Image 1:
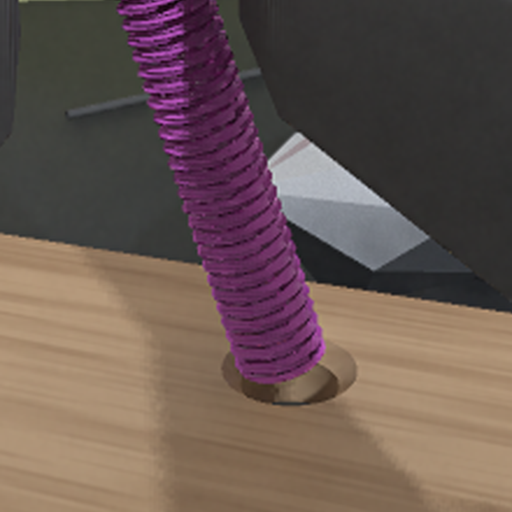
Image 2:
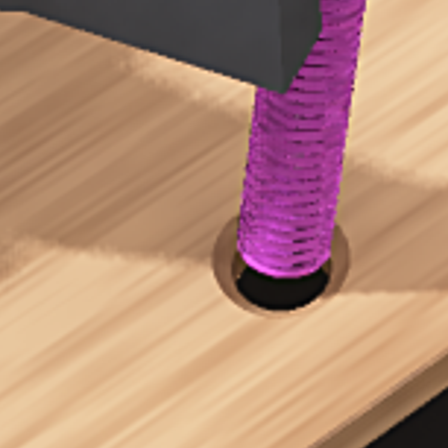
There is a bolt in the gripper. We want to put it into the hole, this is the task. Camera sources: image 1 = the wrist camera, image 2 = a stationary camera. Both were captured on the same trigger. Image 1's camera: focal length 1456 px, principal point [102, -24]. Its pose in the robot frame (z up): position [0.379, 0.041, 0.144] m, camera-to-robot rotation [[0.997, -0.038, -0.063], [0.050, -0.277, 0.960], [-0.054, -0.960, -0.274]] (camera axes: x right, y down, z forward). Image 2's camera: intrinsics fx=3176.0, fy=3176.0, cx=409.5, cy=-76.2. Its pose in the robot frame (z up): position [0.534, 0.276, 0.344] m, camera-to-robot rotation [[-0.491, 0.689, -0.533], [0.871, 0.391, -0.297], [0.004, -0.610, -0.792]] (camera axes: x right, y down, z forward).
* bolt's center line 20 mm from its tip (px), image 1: [228, 193]
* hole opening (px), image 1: [289, 368]
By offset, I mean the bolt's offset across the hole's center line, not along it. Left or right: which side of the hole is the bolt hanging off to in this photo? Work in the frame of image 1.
left
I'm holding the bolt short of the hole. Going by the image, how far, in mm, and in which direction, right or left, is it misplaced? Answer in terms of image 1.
0.7 mm, left
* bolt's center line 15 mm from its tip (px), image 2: [297, 141]
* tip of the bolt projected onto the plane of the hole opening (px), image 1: [282, 368]
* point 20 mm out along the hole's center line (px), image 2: [275, 152]
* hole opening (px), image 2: [281, 258]
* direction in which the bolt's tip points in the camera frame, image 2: [-0.12, 0.77, 0.62]
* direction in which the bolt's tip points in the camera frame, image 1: [0.31, 0.91, 0.26]
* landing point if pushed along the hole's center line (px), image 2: [283, 252]
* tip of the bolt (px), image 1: [282, 358]
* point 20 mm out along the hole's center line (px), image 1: [285, 196]
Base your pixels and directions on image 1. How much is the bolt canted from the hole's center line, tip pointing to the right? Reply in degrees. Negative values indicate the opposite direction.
15
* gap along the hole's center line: 1.3 mm
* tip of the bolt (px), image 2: [283, 246]
